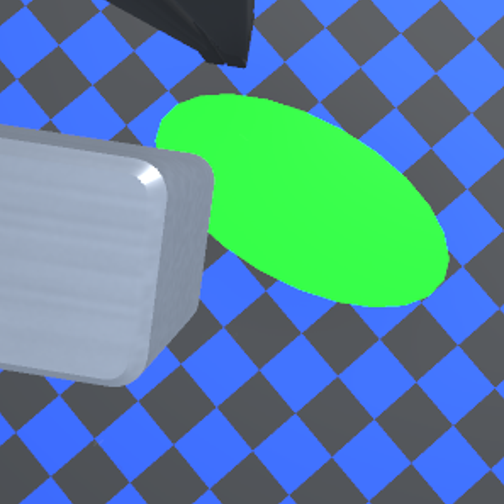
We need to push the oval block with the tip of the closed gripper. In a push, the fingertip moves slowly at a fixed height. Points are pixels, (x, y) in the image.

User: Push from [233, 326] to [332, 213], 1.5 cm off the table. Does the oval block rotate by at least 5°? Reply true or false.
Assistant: true
